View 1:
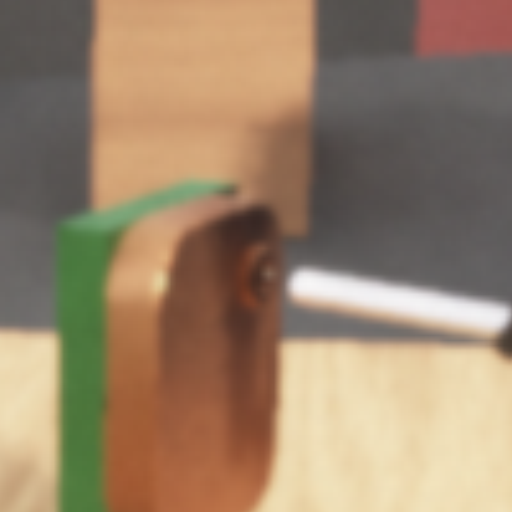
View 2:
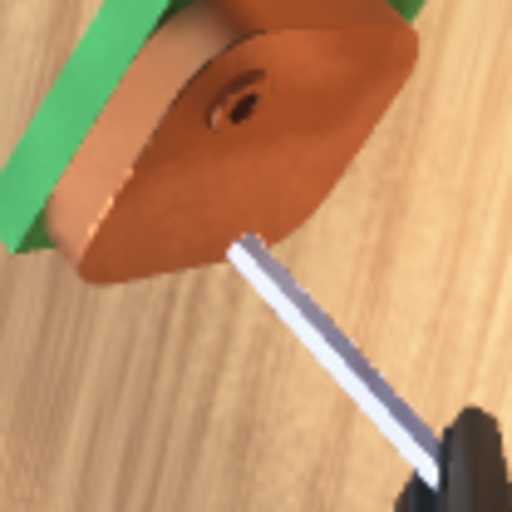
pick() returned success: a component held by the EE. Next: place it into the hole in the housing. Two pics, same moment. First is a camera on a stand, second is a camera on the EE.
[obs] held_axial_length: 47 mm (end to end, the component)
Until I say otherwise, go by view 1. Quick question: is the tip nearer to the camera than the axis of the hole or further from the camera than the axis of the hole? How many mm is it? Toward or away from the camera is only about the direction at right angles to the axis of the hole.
11.2 mm nearer
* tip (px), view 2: [240, 244]
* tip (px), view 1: [297, 286]
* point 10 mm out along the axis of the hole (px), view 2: [297, 166]
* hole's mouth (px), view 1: [263, 277]
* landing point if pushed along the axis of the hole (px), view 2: [186, 181]
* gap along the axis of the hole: 10.5 mm
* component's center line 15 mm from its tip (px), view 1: [397, 304]
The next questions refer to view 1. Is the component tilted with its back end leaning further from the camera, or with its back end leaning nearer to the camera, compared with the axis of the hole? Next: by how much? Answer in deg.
0 degrees
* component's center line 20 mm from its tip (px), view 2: [355, 373]
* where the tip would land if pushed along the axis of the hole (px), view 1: [229, 277]
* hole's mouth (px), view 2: [244, 108]
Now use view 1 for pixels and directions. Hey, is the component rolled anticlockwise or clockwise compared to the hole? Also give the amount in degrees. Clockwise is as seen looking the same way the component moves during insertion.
Can't tell exactly from this view: somewhere between 13 degrees clockwise and 26 degrees anticlockwise. I'd look again from closer, or from another side.
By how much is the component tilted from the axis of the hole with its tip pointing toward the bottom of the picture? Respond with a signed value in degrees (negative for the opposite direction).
-3
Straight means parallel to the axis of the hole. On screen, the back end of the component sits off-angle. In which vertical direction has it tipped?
Down
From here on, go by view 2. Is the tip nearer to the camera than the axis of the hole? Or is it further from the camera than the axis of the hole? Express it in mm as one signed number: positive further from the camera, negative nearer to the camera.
4.1
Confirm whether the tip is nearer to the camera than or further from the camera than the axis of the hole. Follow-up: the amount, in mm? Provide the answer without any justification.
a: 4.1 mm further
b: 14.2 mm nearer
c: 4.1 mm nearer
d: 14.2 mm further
a
